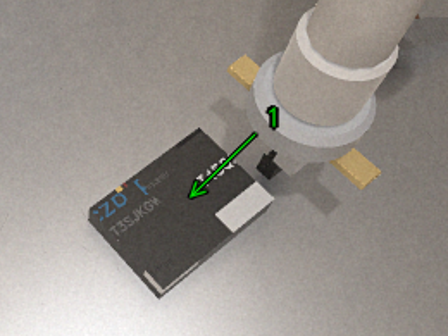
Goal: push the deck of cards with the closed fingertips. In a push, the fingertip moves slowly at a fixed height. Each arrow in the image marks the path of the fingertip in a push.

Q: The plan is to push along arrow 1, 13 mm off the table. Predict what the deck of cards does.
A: It slides along with almost no turn.
